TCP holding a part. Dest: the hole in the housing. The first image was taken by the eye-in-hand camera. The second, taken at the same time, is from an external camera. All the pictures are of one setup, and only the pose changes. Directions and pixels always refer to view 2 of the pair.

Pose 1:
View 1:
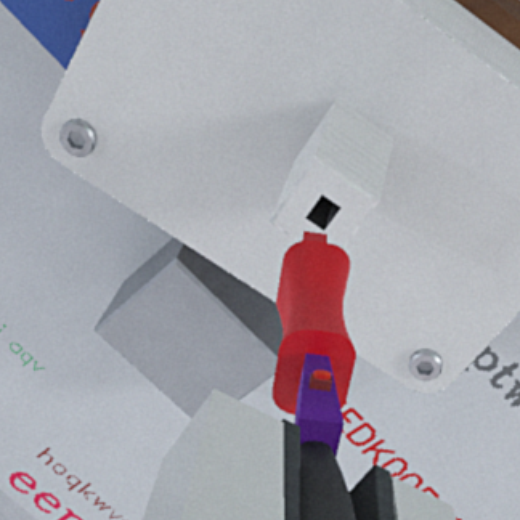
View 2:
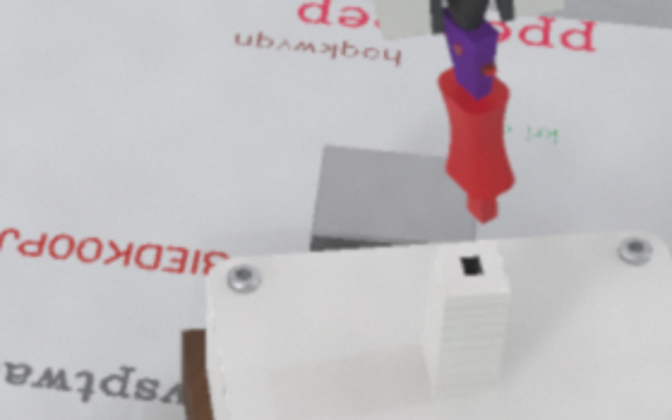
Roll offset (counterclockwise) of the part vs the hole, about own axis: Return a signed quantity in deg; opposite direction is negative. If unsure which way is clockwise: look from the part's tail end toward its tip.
24

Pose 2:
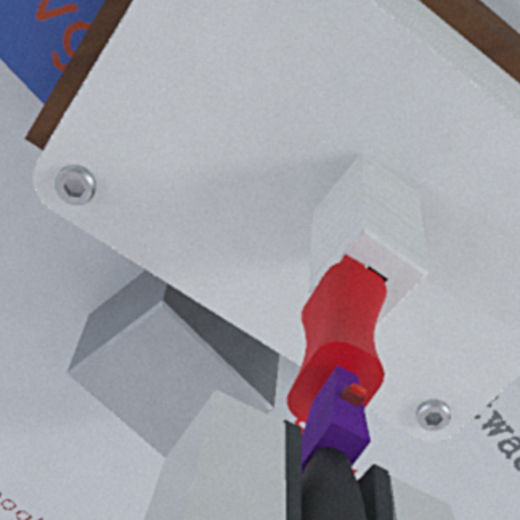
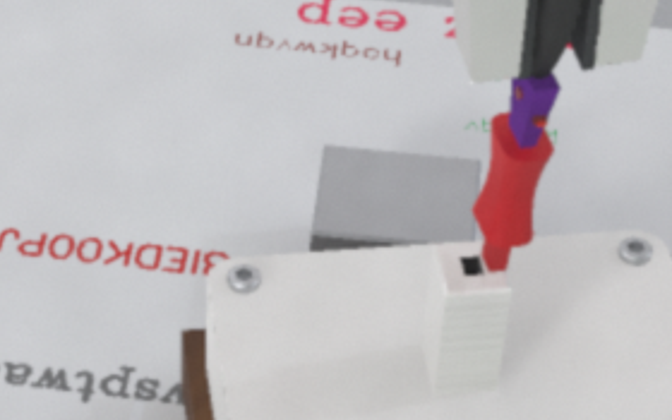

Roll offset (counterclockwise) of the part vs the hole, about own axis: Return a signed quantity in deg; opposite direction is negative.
8

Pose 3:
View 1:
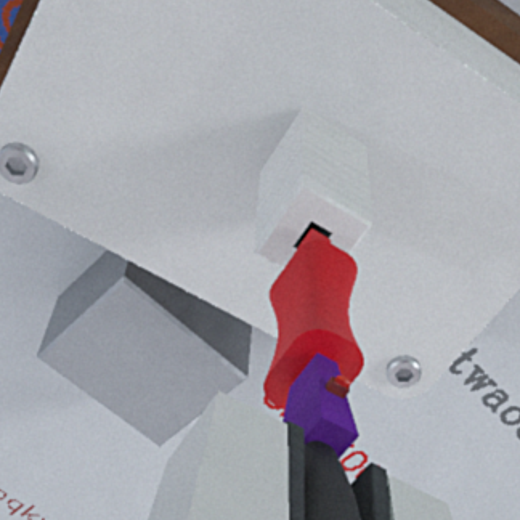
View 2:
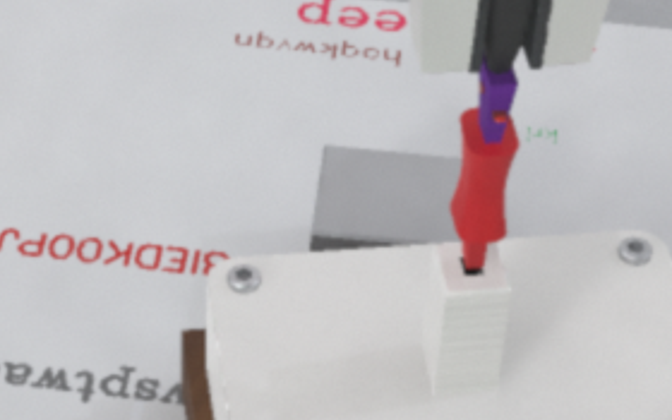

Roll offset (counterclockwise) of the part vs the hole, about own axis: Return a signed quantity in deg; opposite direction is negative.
0

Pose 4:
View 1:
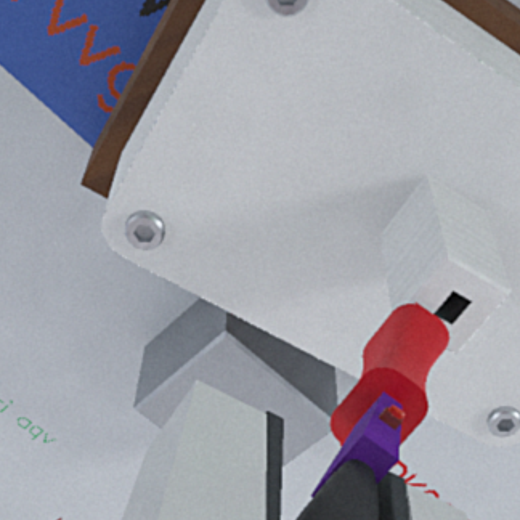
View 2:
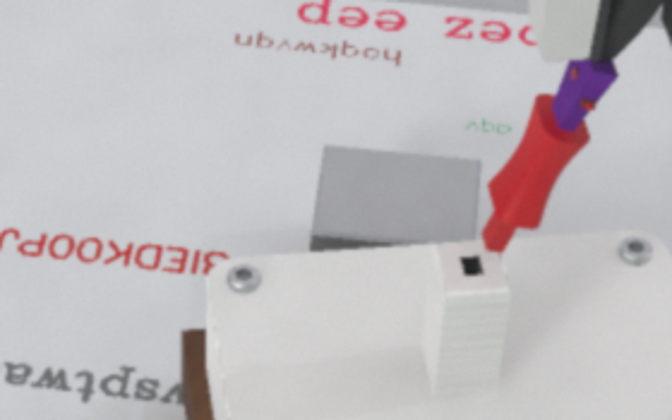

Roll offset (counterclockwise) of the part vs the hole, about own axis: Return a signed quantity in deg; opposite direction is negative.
0

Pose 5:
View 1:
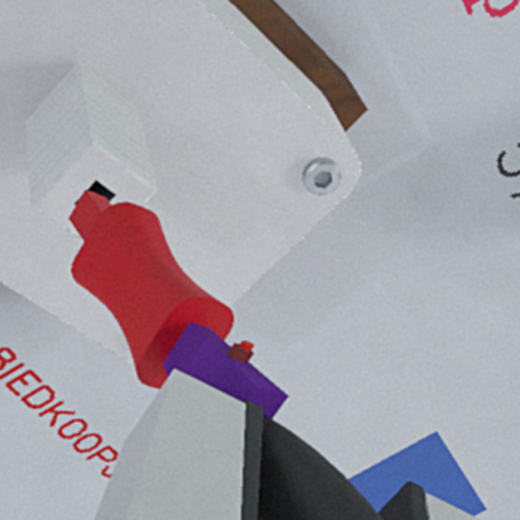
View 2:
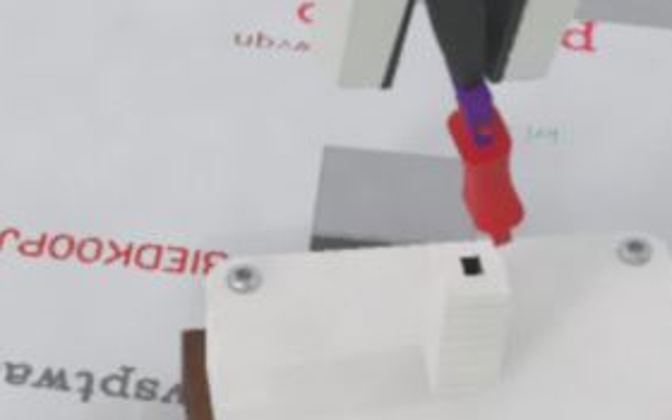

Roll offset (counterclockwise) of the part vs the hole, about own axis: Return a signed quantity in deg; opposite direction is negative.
9

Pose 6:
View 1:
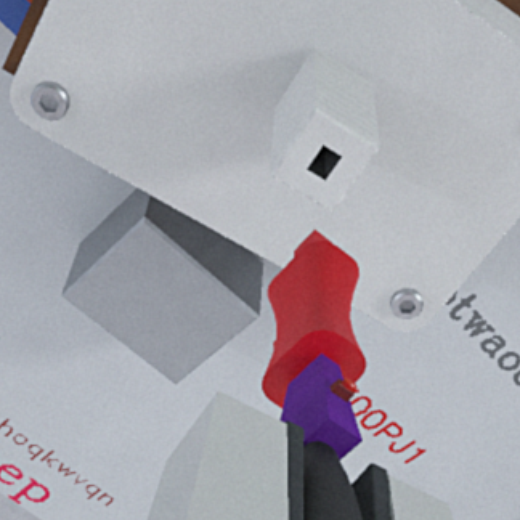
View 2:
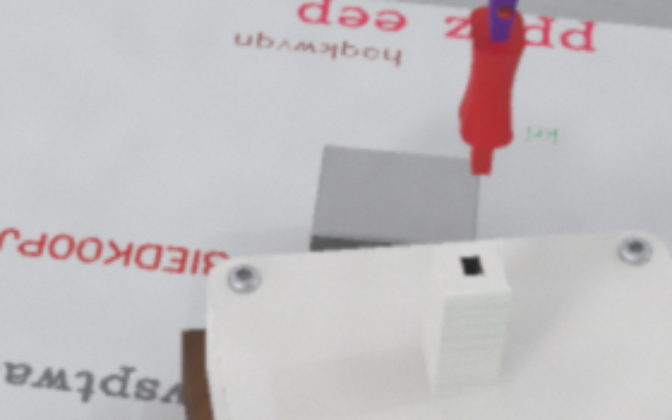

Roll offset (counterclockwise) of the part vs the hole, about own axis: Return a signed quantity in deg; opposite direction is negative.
-8
